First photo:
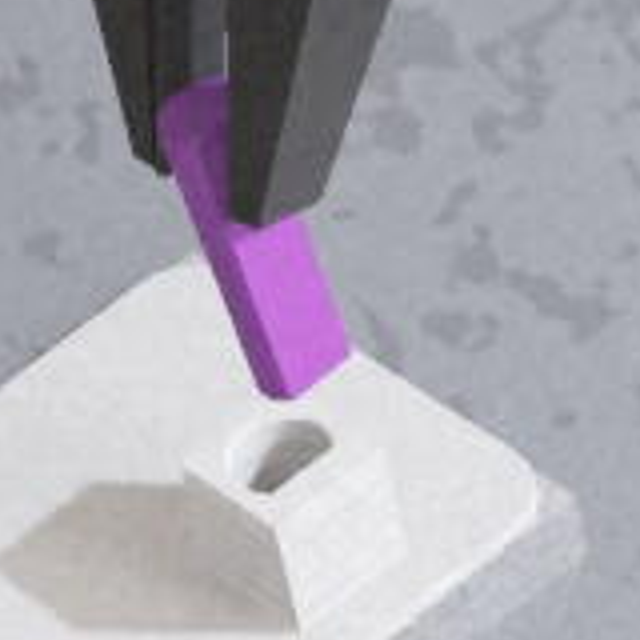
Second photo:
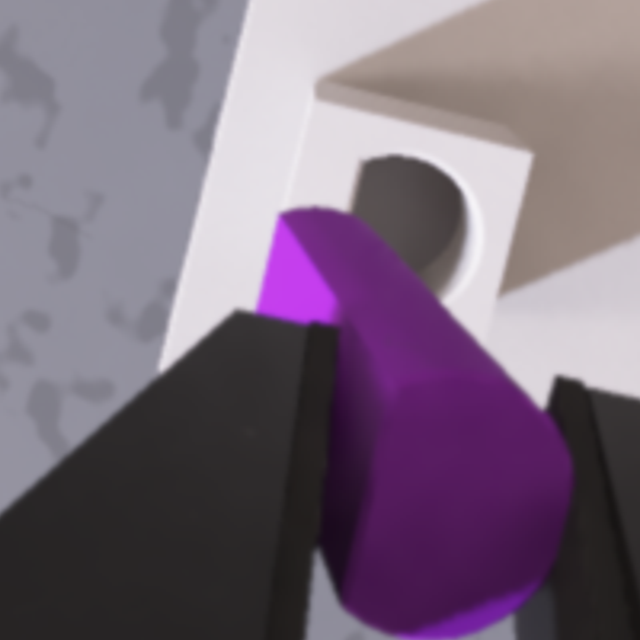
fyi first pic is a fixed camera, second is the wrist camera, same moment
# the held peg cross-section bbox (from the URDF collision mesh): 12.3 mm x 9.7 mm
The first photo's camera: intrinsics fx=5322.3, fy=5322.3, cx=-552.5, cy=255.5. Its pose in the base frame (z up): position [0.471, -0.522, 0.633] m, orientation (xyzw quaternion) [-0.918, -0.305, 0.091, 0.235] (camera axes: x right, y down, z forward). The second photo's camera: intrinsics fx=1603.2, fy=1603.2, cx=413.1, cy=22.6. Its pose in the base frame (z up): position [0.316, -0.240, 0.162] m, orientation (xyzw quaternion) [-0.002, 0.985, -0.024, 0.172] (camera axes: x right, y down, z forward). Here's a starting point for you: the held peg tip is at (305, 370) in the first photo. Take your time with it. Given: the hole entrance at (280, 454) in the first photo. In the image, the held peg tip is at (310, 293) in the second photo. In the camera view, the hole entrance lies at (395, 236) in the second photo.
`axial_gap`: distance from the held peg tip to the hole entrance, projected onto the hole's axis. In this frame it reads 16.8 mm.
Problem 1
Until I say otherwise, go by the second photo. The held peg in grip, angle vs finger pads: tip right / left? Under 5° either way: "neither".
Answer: left

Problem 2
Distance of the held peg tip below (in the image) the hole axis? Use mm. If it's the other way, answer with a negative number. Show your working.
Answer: Tip at (310, 293), hole at (395, 236)
Gap along the axis ≈ 16.8 mm
Pushed straight in, it lands at (312, 246)
Its miss has a component of 9.2 px toward the bottom of the picture
Scale that way ≈ 12.5 px/mm
Offset = 9.2 / 12.5 = 0.7 mm
=> 0.7

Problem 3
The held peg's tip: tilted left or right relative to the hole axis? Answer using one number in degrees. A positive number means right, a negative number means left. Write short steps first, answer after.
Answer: Tip at (310, 293)
30 mm back along its center line: (394, 430)
If it were straight, that would be at (302, 424)
The difference has a component of 91.8 px right
At about 19.89 px/mm, that's 91.8 / 19.89 = 4.6 mm
Its tail end leans asin(4.6 / 30) = 9° that way, so its tip points left
=> -9
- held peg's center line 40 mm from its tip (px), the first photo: (207, 115)
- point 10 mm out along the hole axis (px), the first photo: (266, 398)
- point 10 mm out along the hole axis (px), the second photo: (401, 261)
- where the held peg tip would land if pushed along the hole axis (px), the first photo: (327, 466)
